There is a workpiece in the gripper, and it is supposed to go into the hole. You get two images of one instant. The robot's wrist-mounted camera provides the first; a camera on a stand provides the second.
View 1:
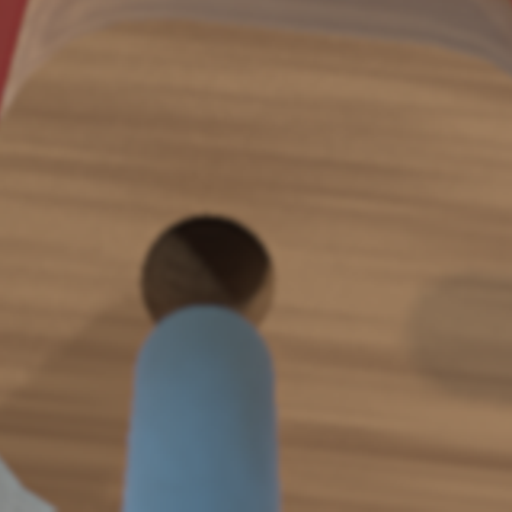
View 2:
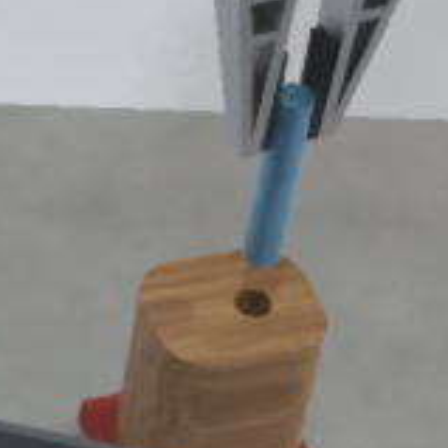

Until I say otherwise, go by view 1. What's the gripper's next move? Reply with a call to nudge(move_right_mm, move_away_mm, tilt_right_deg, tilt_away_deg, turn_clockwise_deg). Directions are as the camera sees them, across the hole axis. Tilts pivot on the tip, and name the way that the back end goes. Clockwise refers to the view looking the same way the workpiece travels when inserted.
nudge(0.1, -0.8, 0, 0, 0)
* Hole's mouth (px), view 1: [207, 281]
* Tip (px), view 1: [205, 376]
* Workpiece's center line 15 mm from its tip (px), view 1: [202, 507]
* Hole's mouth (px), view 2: [252, 303]
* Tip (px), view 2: [260, 254]
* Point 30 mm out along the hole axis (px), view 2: [279, 176]
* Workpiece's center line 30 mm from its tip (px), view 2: [288, 125]
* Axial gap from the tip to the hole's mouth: 11.0 mm
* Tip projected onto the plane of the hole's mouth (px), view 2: [251, 300]
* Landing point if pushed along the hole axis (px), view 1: [205, 296]
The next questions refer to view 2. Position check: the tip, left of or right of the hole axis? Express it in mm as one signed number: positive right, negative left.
-0.4
